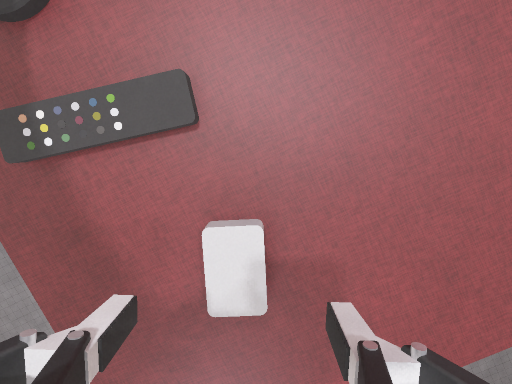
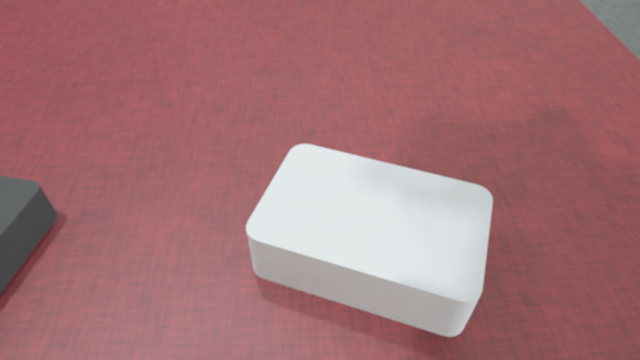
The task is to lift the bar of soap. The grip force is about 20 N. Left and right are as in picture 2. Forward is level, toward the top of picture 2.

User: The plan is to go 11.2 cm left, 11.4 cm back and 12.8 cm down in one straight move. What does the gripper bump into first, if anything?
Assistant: Nothing
